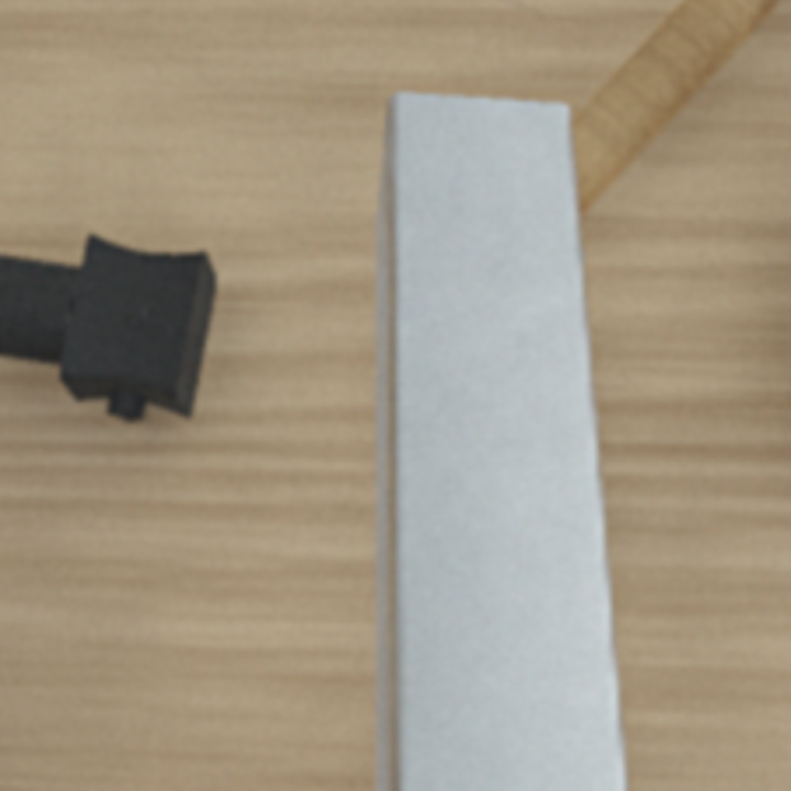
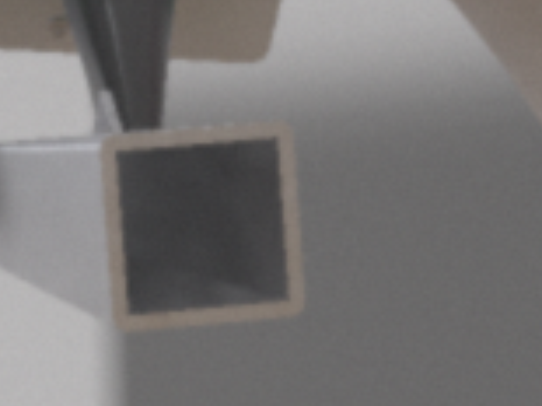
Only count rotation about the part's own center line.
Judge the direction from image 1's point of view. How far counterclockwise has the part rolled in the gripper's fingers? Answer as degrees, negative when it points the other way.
-8

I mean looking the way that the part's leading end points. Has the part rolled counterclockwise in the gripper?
no

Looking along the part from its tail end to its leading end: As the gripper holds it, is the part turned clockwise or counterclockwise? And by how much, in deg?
clockwise, 8 degrees
